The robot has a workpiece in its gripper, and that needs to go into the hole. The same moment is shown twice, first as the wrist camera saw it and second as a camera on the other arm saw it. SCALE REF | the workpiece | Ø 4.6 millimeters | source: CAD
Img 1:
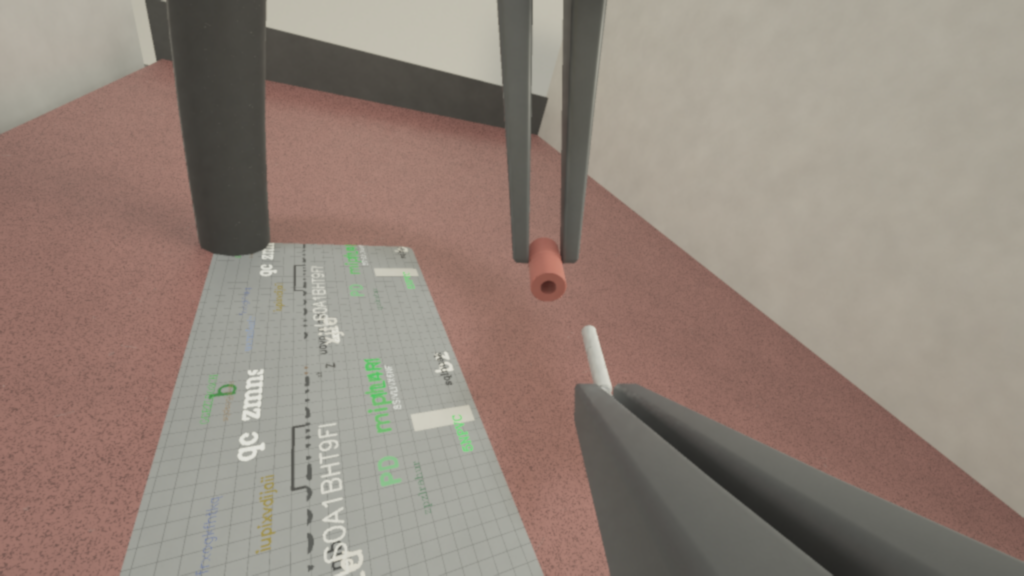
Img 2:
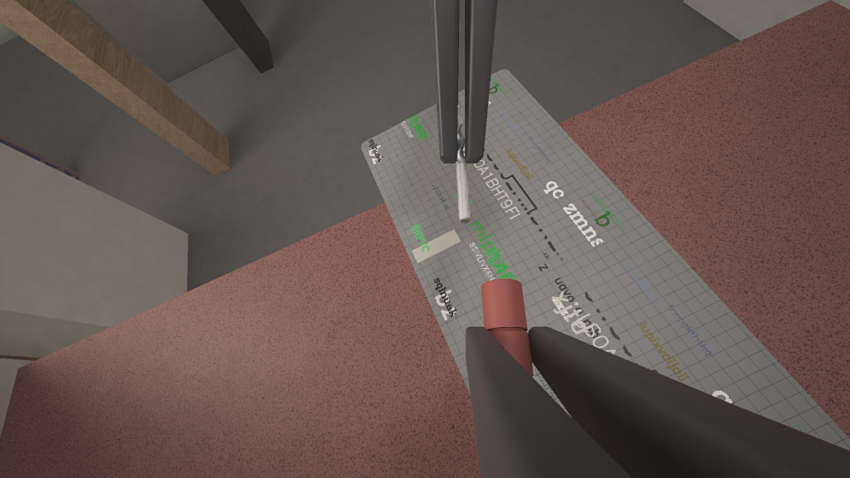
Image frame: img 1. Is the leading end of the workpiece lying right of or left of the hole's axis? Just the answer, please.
Right

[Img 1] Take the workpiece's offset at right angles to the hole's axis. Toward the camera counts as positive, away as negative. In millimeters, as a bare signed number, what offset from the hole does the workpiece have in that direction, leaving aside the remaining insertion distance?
-3

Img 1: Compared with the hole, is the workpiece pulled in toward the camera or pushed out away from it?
Pushed out
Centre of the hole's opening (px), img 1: (548, 287)
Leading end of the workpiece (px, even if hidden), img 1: (588, 330)
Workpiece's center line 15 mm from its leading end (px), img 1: (596, 362)
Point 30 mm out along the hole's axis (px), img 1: (555, 338)
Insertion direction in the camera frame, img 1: [0.00, -0.54, 0.84]
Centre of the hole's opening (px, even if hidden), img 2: (500, 284)
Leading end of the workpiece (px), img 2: (465, 221)
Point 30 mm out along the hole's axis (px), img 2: (493, 209)
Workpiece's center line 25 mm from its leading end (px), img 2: (461, 167)
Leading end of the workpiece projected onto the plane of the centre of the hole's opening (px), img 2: (468, 284)
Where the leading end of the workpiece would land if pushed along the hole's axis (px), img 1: (577, 288)
